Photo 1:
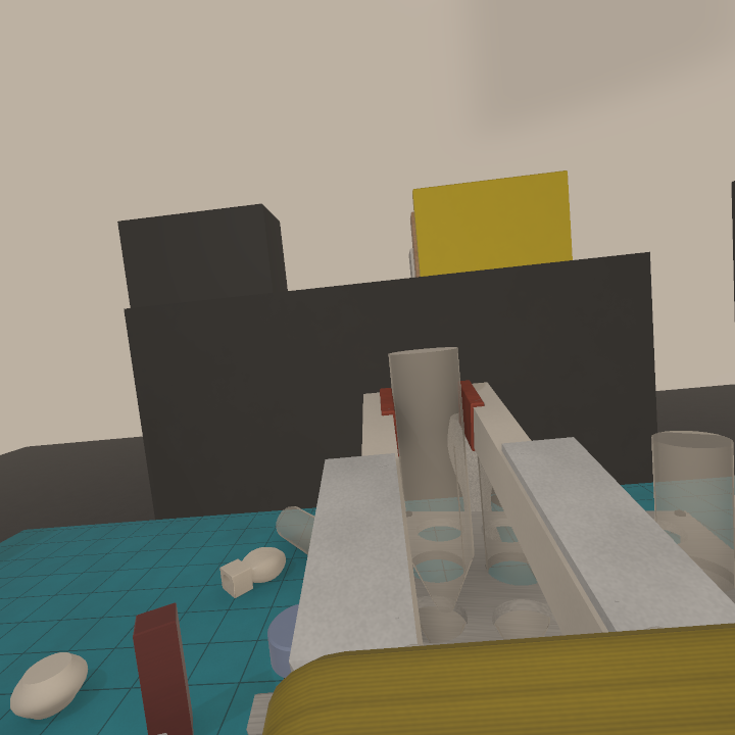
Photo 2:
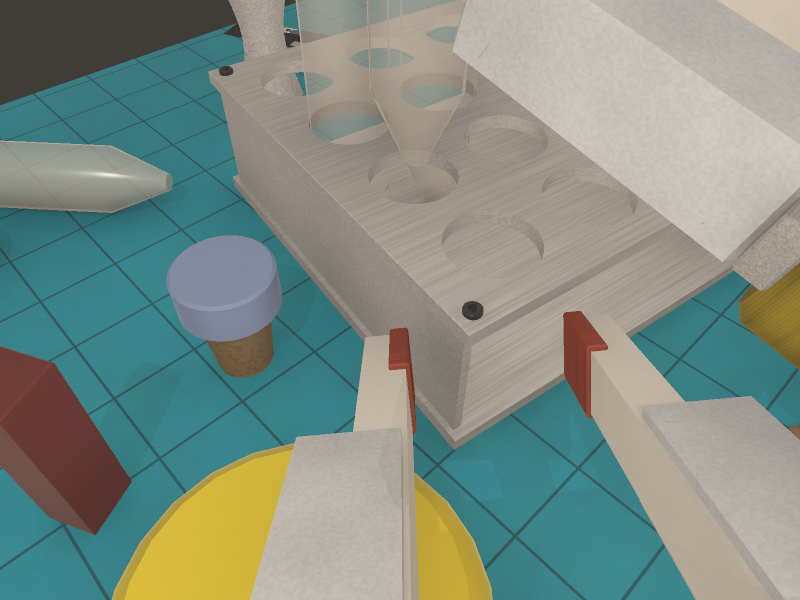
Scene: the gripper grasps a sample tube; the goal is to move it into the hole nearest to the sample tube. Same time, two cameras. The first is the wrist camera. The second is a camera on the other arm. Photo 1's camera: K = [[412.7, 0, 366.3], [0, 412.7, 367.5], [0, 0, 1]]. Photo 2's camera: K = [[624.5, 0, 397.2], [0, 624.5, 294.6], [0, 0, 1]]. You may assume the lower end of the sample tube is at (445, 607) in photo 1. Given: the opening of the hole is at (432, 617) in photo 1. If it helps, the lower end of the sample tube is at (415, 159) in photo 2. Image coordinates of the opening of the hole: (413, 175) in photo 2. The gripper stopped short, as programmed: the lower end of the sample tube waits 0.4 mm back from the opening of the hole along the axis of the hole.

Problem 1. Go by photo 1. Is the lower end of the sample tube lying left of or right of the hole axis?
right
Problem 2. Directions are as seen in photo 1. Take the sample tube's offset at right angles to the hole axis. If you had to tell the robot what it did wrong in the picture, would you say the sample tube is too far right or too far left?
I'd say it's too far right.
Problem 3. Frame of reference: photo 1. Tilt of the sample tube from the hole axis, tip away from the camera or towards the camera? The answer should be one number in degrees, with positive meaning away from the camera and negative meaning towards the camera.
0.0
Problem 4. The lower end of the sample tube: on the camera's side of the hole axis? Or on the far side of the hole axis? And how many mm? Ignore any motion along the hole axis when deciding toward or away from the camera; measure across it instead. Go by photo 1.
far side, 5.7 mm
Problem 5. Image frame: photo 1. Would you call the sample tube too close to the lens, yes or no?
No
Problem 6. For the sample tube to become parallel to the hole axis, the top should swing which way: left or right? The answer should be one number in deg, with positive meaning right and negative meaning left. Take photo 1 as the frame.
0.0
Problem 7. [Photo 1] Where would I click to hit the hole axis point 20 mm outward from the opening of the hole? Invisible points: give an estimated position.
(428, 573)
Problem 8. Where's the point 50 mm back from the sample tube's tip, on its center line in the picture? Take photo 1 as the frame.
(435, 498)
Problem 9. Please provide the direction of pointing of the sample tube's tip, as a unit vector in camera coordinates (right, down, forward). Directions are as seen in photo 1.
[0.10, 0.99, 0.08]
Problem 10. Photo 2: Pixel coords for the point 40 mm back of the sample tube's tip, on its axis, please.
(418, 41)
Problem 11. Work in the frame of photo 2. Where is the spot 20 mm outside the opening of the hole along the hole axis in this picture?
(414, 120)
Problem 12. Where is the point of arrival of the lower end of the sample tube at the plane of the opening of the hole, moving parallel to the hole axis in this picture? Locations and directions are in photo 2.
(415, 160)
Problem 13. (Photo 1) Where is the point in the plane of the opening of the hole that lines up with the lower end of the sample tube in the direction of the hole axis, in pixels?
(445, 608)
